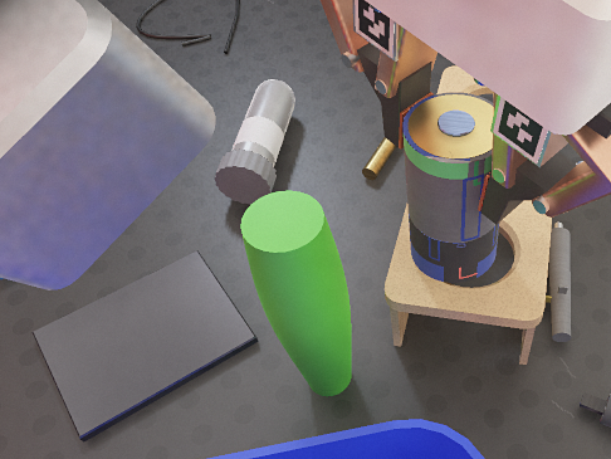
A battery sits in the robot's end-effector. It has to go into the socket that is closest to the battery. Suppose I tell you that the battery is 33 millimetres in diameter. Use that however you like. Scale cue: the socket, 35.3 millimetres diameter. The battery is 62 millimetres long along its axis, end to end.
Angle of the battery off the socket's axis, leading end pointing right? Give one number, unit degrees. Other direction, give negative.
0
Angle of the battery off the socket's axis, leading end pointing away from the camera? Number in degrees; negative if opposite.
0
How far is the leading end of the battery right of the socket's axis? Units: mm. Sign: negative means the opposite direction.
-6.5
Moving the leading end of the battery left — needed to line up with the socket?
no
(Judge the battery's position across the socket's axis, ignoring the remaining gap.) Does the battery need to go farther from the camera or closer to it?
Farther from the camera, by 2.1 mm.
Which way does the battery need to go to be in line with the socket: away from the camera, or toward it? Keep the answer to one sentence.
It needs to go away from the camera.
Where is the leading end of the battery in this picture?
(453, 248)
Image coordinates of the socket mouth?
(470, 247)
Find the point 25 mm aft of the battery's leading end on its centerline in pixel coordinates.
(454, 204)
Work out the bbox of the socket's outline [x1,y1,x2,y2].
[425, 213, 515, 284]
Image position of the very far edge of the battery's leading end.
(455, 216)
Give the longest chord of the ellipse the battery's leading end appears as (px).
86
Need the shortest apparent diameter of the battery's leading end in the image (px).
67
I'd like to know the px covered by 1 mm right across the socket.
2.6
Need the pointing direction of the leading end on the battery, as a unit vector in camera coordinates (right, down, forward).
[-0.03, 0.61, 0.80]
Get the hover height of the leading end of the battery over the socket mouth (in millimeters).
1.4
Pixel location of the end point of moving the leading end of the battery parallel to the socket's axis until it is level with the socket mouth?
(453, 250)
